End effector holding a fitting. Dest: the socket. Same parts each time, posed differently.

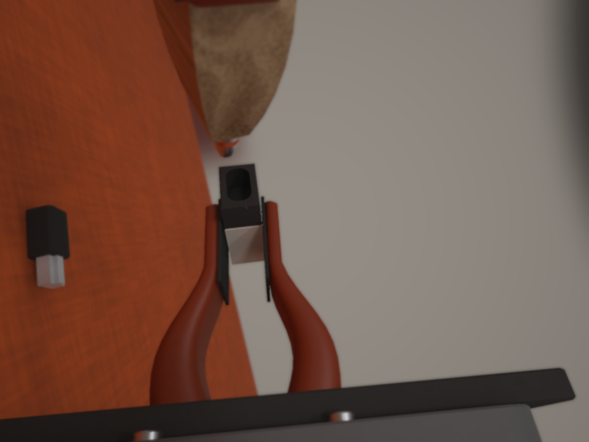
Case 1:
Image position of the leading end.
(222, 148)

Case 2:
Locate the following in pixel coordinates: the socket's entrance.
(238, 184)

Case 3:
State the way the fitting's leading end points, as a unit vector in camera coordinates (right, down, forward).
[-0.11, 0.63, 0.77]

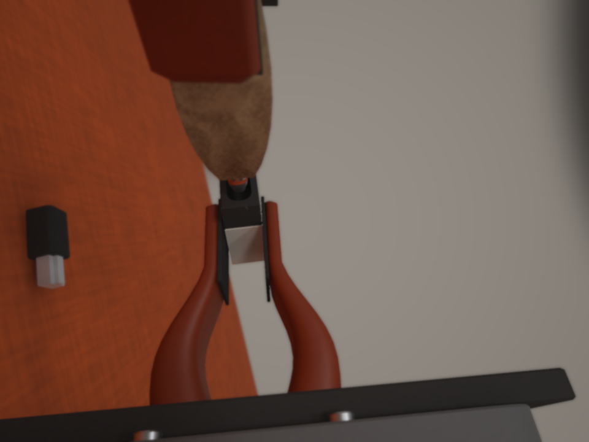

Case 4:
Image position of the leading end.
(238, 183)

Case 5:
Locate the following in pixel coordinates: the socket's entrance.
(238, 184)

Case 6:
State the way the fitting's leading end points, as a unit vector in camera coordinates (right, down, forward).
[-0.01, 0.64, 0.77]

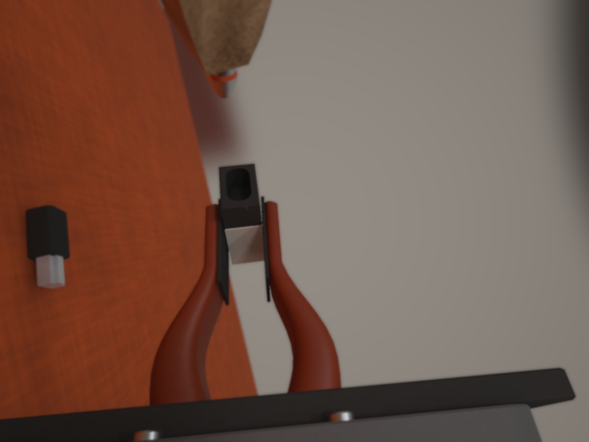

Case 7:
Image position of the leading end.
(221, 89)

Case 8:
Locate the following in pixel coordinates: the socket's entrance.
(238, 184)

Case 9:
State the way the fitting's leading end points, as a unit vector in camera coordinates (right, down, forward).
[-0.01, 0.64, 0.77]

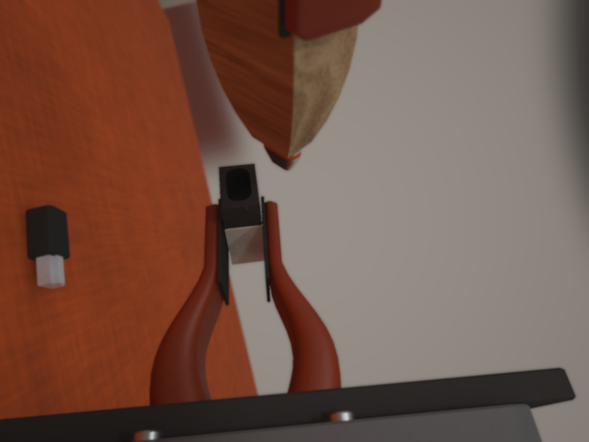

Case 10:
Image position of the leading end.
(282, 163)

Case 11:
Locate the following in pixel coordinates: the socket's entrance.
(238, 184)

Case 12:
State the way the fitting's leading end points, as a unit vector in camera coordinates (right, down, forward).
[0.01, 0.66, 0.75]

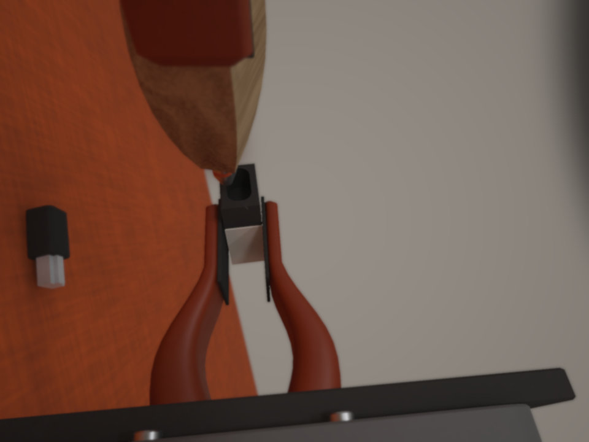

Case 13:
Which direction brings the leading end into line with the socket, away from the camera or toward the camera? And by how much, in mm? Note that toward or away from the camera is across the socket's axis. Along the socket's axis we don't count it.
0.0 mm

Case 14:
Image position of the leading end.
(228, 176)

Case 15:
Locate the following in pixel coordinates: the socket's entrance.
(238, 184)

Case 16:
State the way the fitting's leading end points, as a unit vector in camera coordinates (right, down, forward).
[-0.01, 0.64, 0.77]

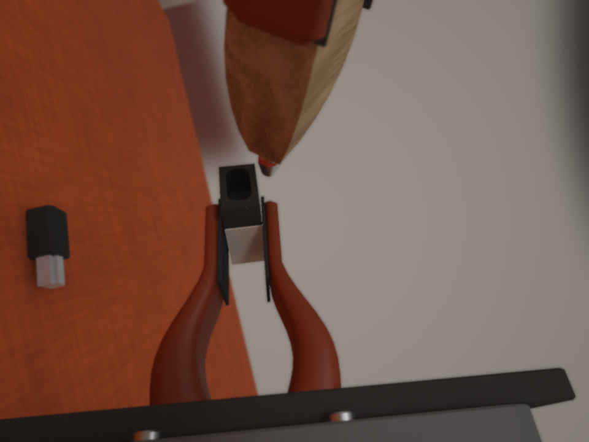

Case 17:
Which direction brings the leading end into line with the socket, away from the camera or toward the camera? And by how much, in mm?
0.1 mm toward

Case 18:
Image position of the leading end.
(270, 169)

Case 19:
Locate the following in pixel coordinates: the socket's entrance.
(238, 184)

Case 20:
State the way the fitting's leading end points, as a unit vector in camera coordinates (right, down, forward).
[-0.19, 0.68, 0.71]

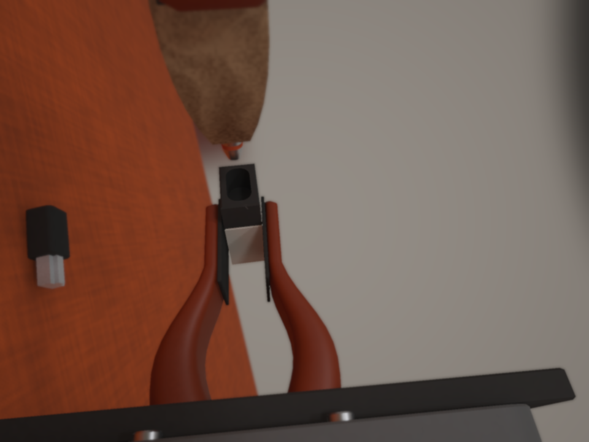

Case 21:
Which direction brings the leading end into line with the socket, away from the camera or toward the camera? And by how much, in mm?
0.0 mm

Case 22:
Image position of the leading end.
(233, 151)

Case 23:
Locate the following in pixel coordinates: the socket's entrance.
(238, 184)

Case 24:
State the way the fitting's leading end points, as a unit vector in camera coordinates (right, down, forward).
[-0.01, 0.64, 0.77]

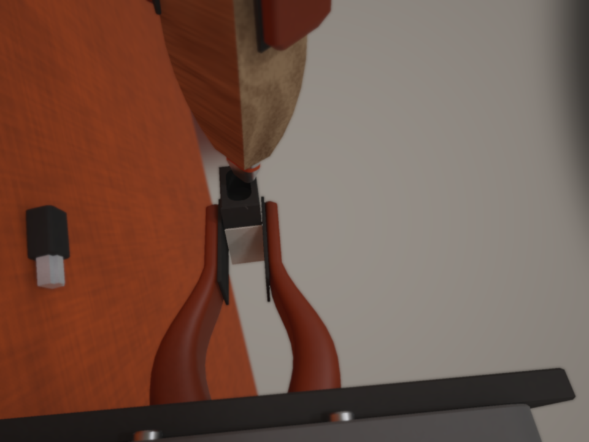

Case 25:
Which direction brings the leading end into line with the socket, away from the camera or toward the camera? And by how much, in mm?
1.5 mm toward

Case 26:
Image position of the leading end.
(244, 176)

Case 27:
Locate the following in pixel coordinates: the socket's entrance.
(238, 184)

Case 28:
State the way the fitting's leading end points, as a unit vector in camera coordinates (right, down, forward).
[-0.03, 0.71, 0.70]
